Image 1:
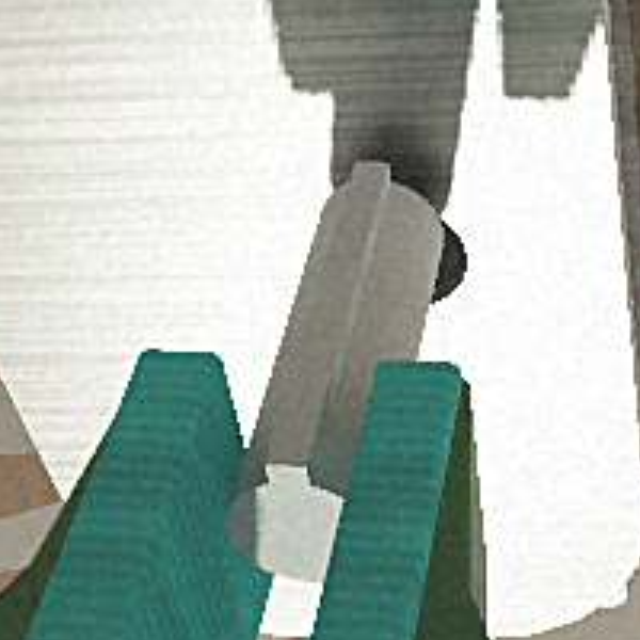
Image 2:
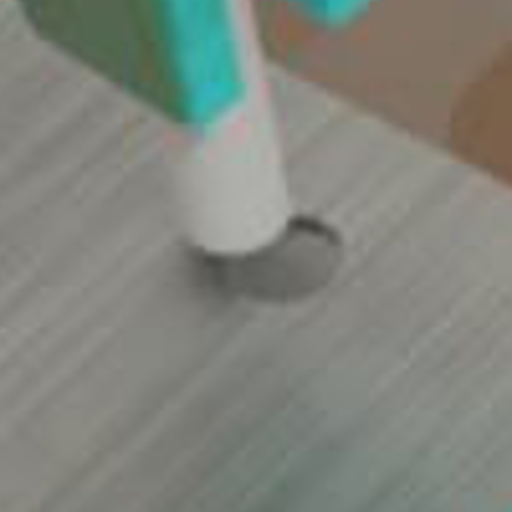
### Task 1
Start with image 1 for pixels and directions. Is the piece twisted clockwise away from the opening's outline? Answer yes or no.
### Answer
Yes

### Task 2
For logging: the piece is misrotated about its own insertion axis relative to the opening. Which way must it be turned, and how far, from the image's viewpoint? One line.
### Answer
counterclockwise 4 degrees

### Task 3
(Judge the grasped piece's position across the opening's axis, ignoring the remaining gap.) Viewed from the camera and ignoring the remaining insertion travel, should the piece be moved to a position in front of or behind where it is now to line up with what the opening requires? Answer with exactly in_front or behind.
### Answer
behind

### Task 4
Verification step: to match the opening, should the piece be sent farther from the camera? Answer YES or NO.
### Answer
YES

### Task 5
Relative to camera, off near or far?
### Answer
Near

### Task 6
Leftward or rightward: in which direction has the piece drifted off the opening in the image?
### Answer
Leftward

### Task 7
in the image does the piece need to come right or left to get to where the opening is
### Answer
right

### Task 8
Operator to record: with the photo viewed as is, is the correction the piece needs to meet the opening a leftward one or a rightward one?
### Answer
Rightward
